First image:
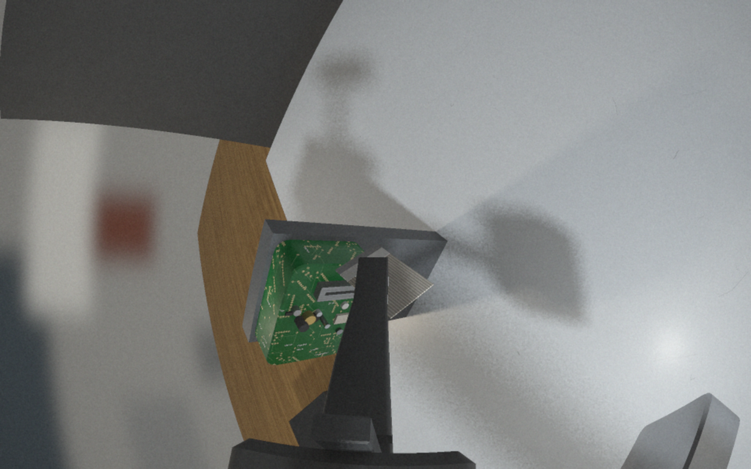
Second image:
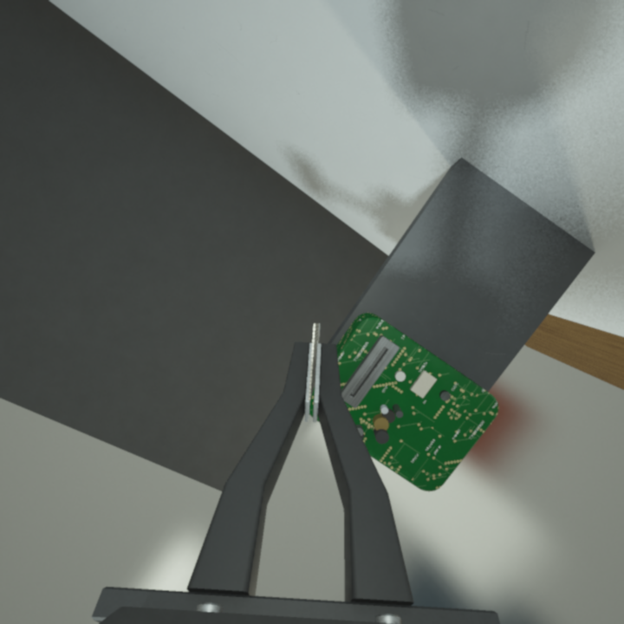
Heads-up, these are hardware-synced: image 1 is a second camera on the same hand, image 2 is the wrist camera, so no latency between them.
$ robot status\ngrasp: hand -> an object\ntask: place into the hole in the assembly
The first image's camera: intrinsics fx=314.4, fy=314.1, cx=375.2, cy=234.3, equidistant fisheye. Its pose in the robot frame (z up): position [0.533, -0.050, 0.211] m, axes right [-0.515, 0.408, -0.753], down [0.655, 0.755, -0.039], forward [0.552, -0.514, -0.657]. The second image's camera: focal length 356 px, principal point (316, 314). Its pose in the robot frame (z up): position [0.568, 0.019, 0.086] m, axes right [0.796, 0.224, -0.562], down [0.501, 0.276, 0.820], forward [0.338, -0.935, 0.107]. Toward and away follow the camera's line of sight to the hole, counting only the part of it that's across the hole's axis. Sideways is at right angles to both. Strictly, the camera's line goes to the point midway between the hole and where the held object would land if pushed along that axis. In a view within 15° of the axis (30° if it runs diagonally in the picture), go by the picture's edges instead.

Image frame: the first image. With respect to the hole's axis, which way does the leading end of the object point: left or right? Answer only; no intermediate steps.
Left

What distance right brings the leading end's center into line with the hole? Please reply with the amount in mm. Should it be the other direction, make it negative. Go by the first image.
-15.7

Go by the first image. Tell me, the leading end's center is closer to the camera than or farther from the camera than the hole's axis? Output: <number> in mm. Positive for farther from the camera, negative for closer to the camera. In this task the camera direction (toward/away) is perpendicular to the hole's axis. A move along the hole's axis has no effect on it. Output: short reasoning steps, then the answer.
The first image: leading end at (356, 256), hole at (346, 292)
The second image: leading end at (317, 352), hole at (369, 372)
Let g be the gap along the axis, d the offset away from the first image's camera, and s the offset to the right in the first image
s ≈ 15.7 mm
In the first image it looks -10.9 mm out along the axis: 0.8 g + 0.6 d - 0.03 s = -10.9
In the second image it looks -17.4 mm across the axis (right is positive): 0.99 d + 0.14 s = -17.4
Solving: g = 1.8 mm, d = -19.8 mm
Answer: -19.8

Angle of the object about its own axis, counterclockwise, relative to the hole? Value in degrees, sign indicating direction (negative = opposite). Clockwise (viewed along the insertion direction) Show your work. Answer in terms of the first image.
Across its leading end, its midline runs from (335, 270) to (376, 244)
Matched to the hole, that would run from (336, 258) to (374, 255)
So it's rolled about 31° counterclockwise
Answer: 31
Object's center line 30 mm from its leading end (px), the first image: (398, 290)
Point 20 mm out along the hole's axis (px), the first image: (366, 317)
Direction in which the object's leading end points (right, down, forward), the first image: [-0.65, -0.44, 0.62]
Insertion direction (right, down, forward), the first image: [-0.55, -0.52, 0.66]
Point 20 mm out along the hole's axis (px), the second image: (375, 386)
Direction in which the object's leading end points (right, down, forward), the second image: [0.05, 0.02, 1.00]
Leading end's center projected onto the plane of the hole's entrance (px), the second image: (317, 351)
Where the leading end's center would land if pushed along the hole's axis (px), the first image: (354, 254)

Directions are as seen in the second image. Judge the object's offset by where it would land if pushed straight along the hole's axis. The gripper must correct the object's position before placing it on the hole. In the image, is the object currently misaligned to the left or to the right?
To the left

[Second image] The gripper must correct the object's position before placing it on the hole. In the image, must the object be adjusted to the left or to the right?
To the right
